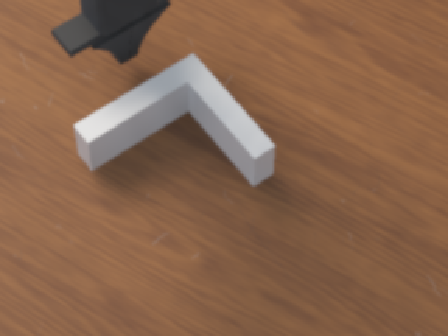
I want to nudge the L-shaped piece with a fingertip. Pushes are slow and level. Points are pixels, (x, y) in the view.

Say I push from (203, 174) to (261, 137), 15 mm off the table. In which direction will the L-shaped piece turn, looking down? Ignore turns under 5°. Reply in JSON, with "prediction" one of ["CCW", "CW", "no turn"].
{"prediction": "CCW"}
